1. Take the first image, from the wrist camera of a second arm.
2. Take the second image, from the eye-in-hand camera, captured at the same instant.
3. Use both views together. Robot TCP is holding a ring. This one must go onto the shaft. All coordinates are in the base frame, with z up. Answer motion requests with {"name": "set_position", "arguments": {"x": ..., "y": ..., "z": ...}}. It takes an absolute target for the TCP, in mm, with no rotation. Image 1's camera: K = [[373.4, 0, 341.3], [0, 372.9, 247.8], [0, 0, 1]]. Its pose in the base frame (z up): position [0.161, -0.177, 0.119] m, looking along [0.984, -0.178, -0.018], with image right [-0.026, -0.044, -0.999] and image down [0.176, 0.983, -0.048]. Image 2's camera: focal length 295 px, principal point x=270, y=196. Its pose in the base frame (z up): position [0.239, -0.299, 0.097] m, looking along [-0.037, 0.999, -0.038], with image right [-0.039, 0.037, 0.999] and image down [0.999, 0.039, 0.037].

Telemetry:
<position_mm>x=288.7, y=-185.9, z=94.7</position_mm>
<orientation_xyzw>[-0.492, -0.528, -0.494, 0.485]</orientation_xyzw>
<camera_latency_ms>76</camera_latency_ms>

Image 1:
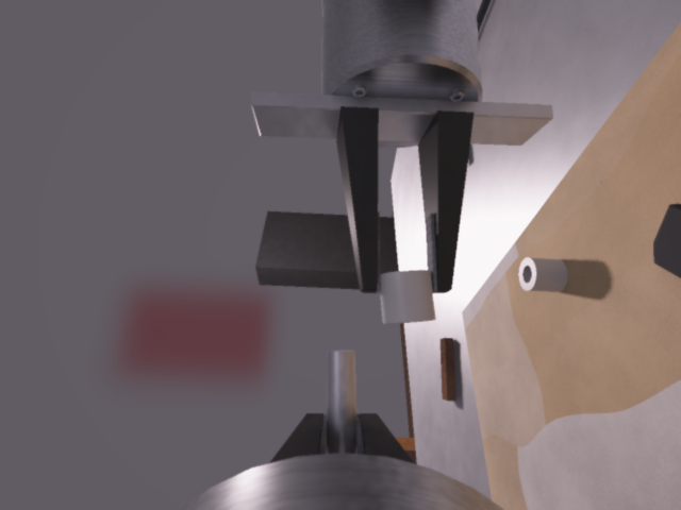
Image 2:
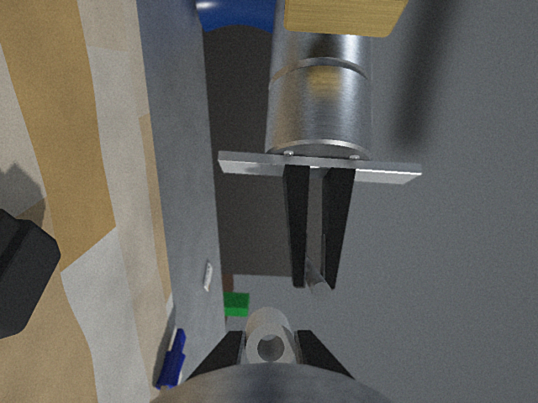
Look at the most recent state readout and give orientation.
[-0.492, -0.528, -0.494, 0.485]
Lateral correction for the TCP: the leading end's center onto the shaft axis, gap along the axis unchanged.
{"name": "set_position", "arguments": {"x": 275.5, "y": -184.9, "z": 118.1}}
